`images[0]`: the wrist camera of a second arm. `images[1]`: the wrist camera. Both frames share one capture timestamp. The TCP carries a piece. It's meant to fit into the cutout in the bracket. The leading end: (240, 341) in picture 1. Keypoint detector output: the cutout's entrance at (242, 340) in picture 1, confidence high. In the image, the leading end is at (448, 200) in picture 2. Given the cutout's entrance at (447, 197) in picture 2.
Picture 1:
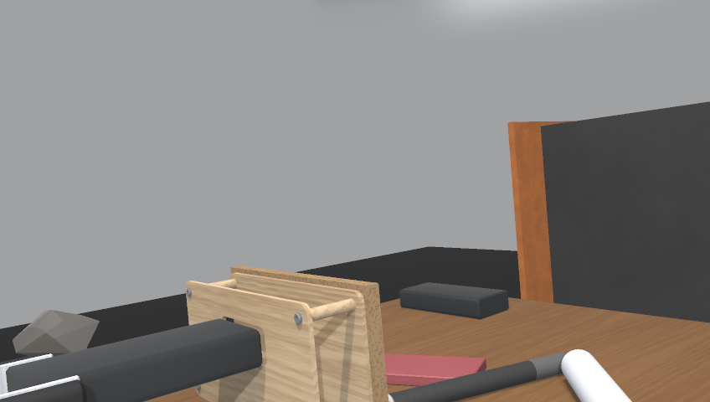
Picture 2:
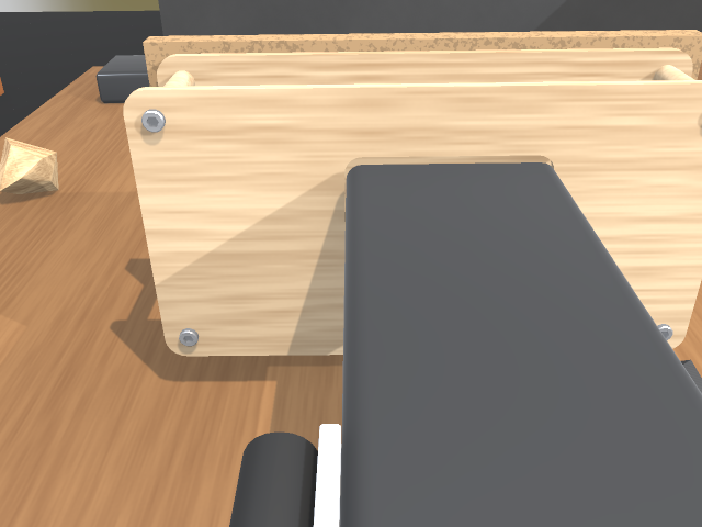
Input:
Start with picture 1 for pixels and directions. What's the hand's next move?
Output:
It's lined up and straight, so push it straight in.
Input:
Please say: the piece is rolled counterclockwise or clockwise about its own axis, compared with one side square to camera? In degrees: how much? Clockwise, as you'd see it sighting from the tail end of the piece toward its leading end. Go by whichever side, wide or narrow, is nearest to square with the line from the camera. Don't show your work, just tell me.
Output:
15° clockwise
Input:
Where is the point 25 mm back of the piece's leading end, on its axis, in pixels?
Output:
(186, 355)
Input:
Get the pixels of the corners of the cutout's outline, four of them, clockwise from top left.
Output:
(221, 315), (263, 327), (267, 367), (224, 351)
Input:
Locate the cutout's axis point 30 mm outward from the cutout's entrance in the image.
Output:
(176, 357)
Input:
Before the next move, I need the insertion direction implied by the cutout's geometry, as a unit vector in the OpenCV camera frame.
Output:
[0.78, -0.09, 0.62]
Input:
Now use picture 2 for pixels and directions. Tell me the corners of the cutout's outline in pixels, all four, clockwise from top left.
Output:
(343, 157), (556, 155), (545, 234), (345, 237)
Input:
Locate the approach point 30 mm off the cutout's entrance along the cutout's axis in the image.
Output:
(469, 276)
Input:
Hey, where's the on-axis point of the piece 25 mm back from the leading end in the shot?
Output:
(466, 265)
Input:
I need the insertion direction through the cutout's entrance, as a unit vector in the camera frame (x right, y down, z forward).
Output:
[0.00, -0.51, 0.86]
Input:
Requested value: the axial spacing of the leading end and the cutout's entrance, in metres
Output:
0.0012
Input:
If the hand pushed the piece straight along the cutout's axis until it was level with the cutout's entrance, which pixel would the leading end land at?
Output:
(447, 198)
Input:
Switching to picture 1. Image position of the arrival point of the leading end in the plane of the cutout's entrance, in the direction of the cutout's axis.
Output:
(243, 340)
